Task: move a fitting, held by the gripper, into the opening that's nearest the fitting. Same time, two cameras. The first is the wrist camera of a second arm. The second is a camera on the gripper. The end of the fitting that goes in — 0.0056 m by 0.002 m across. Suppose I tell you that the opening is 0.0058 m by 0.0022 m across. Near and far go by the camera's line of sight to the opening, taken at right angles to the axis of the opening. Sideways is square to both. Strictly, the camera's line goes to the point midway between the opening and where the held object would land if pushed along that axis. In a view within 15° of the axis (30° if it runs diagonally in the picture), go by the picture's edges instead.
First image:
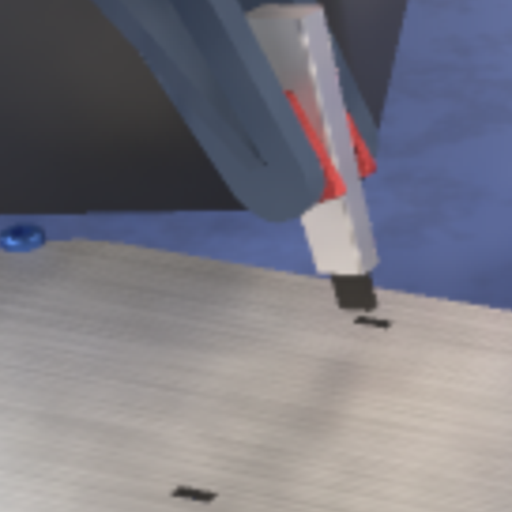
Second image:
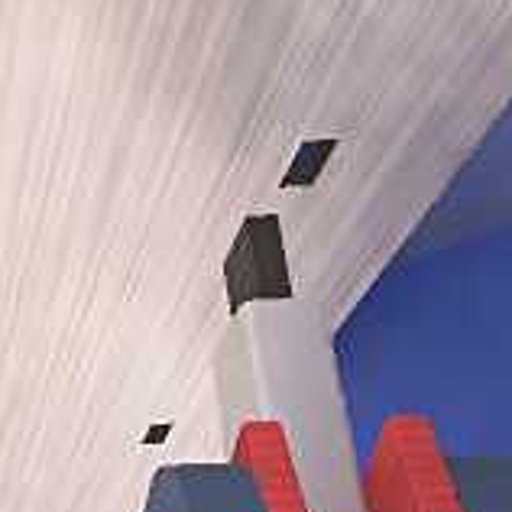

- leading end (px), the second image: [249, 239]
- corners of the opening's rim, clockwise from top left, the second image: [302, 140], [339, 138], [312, 185], [277, 187]
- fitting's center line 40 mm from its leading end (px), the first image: [289, 41]
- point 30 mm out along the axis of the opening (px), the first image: [343, 137]
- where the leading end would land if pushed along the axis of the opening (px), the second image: [242, 171]
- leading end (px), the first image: [358, 307]

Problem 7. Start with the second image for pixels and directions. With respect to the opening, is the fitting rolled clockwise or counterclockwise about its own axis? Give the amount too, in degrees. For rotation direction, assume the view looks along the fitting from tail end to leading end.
clockwise, 2 deg

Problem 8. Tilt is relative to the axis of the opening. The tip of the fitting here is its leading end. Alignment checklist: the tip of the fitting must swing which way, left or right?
right

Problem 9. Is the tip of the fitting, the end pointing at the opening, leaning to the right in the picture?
No
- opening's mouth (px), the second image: [307, 163]
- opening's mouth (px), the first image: [373, 322]
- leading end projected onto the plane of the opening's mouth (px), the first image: [363, 335]

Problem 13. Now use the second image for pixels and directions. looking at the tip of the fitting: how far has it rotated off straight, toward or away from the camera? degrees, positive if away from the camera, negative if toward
+6°

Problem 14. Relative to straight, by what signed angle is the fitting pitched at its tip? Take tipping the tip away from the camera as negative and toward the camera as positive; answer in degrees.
-6°

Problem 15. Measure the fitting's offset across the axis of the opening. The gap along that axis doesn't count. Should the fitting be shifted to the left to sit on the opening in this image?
No

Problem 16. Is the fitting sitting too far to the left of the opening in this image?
Yes

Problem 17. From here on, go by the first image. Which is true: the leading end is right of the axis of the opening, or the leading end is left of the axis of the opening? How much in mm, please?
left, 1.7 mm

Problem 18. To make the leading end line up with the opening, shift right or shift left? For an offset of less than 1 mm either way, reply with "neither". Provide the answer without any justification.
right
